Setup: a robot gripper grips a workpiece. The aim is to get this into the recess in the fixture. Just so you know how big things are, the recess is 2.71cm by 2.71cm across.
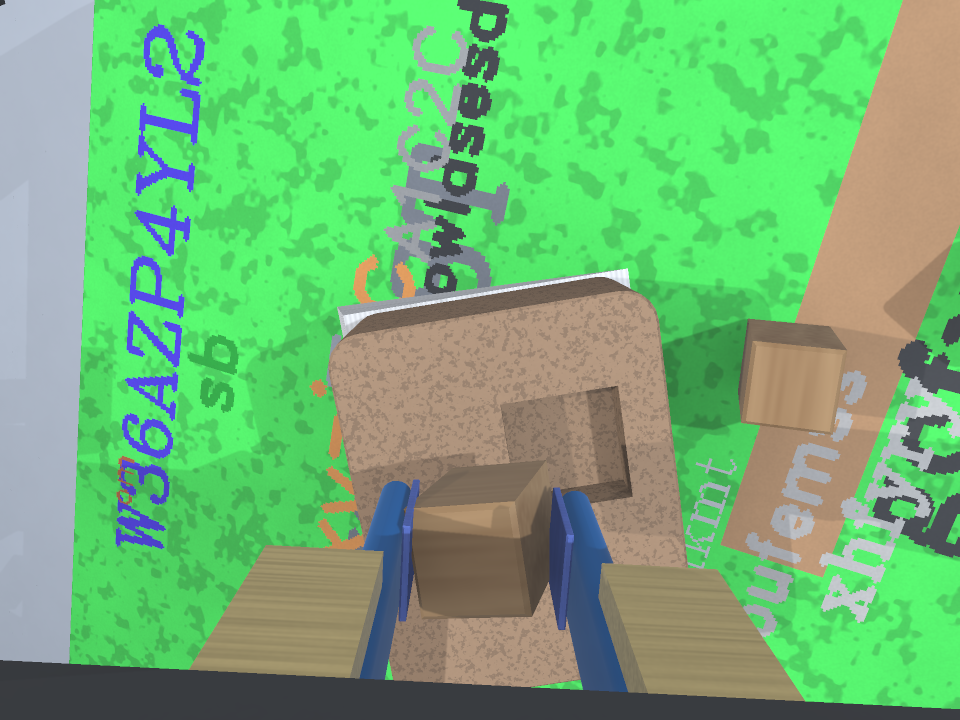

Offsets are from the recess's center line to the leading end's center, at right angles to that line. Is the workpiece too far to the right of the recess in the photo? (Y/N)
N
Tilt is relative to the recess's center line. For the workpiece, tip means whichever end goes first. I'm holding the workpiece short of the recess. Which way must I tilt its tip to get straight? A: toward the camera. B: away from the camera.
A
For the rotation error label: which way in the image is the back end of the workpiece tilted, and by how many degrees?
Left, 15°
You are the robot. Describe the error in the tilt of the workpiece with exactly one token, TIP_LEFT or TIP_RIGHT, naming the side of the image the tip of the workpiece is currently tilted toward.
TIP_RIGHT
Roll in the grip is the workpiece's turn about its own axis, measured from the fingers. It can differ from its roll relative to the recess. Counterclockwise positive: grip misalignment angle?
+13°
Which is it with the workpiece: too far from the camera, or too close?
Too far from the camera, 1.0 mm.
